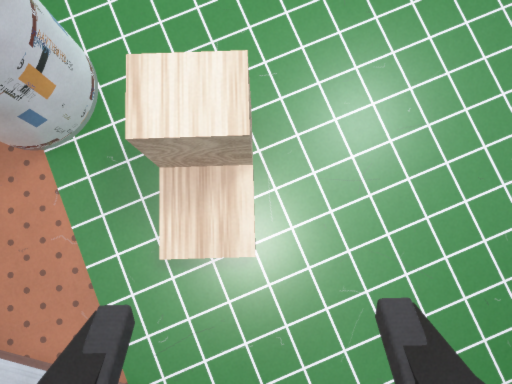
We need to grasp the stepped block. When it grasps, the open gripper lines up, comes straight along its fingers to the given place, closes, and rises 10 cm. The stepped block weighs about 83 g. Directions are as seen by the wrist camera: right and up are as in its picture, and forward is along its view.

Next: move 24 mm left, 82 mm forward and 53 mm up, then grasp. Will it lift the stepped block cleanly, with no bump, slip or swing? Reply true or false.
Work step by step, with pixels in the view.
Open fingertips: [129, 140] and [270, 136]
Their height above the table: 46 mm
Way in: clear.
The fingers overlap it by 12 mm from their tips.
Width at the pads: 46 mm
Once gripped, the pads press on it head-on.
Weight: about 83 g
Center of mass: [201, 140]
The pads can hold that.
Answer: true
